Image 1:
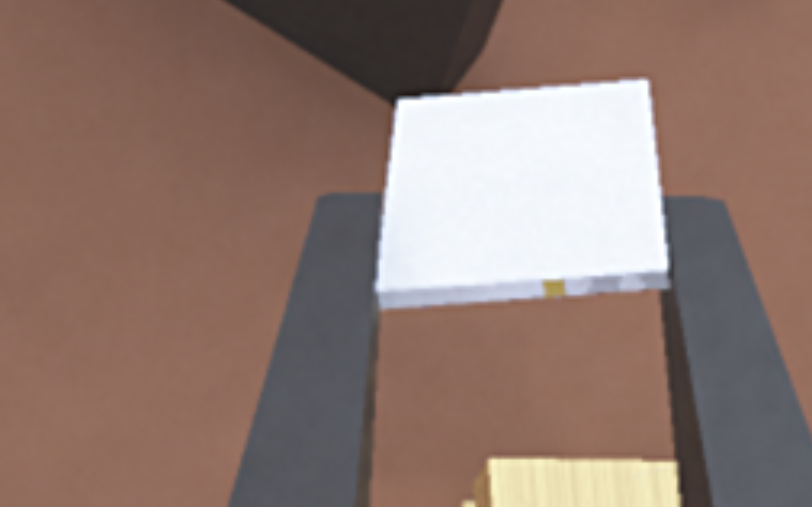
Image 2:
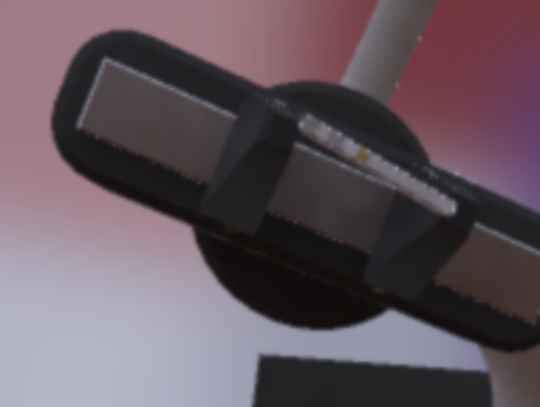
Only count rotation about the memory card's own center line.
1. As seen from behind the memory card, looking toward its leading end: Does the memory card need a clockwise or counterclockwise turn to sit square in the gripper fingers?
Clockwise
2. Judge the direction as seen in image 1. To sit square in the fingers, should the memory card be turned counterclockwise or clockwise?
Clockwise
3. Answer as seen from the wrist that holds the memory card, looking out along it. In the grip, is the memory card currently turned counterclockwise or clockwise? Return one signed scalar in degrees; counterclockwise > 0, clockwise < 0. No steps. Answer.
7
